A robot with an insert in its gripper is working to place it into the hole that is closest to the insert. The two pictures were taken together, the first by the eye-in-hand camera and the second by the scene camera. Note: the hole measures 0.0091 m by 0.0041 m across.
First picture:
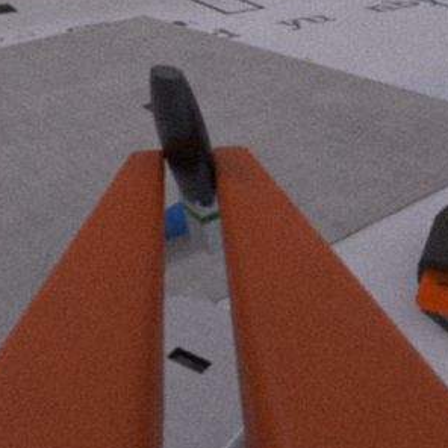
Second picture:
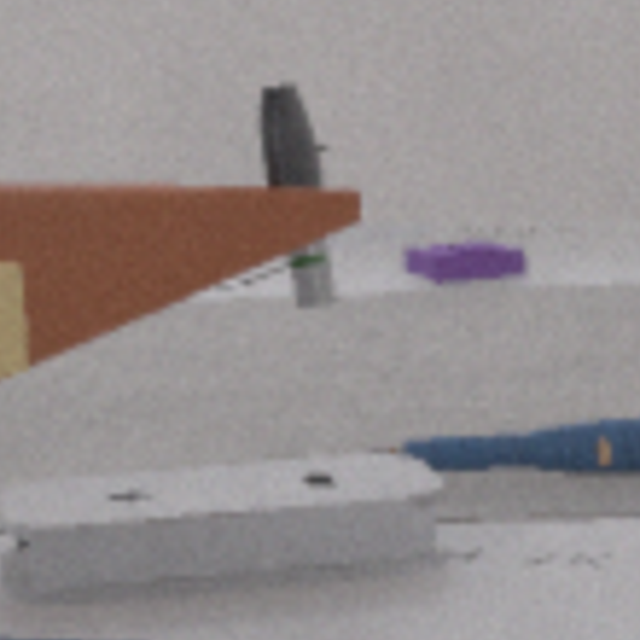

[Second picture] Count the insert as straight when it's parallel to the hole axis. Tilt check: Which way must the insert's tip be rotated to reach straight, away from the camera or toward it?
The tip must be rotated 8.0° away from the camera.

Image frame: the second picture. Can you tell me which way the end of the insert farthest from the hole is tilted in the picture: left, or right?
Left

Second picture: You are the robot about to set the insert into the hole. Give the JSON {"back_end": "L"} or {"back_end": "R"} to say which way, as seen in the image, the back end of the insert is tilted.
{"back_end": "L"}

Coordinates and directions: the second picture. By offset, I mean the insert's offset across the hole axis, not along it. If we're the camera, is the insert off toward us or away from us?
toward us

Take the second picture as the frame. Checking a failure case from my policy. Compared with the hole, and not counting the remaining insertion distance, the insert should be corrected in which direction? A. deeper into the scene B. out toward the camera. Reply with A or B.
A

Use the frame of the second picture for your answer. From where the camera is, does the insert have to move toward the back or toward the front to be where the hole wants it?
back

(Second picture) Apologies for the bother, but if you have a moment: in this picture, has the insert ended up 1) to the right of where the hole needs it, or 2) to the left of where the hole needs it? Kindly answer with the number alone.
1

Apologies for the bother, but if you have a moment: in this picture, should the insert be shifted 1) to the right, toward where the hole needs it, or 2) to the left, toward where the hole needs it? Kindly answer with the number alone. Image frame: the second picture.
2
